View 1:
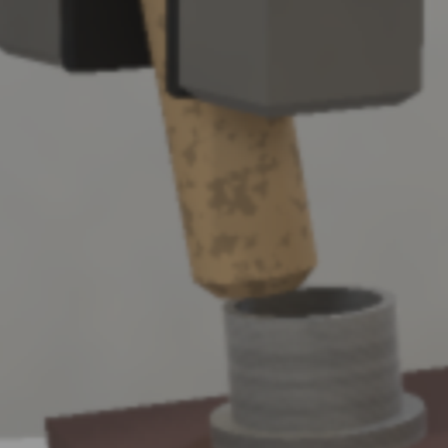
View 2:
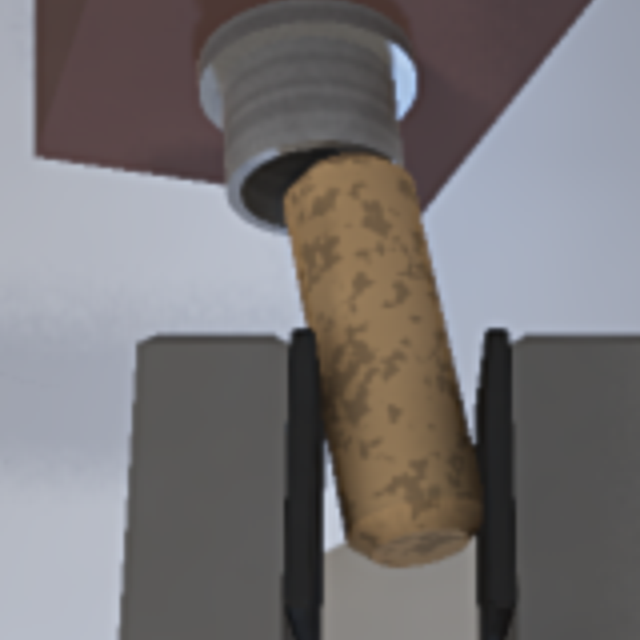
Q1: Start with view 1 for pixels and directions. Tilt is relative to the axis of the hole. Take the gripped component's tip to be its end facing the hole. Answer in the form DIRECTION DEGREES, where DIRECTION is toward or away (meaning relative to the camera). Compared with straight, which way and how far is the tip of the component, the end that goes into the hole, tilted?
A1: toward 3

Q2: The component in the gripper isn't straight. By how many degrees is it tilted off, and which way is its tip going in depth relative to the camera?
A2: 3°, tip toward the camera

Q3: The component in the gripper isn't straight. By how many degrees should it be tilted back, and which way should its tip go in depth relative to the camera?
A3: 3°, tip away from the camera

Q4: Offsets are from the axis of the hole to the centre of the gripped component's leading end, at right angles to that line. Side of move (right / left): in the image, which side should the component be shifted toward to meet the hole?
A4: Right

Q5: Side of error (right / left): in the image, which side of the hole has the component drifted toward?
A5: Left

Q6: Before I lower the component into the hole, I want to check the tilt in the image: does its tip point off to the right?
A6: Yes
